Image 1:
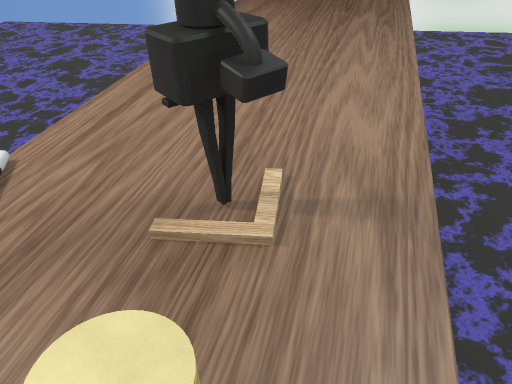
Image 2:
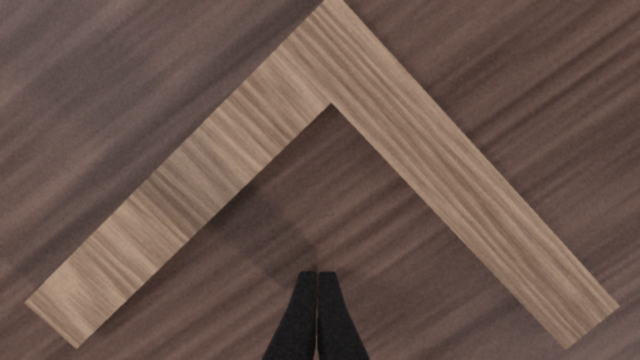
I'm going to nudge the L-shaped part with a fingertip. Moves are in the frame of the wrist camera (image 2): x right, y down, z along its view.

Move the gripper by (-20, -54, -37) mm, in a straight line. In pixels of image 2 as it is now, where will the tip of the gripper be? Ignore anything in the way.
(228, 94)

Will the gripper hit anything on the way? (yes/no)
no
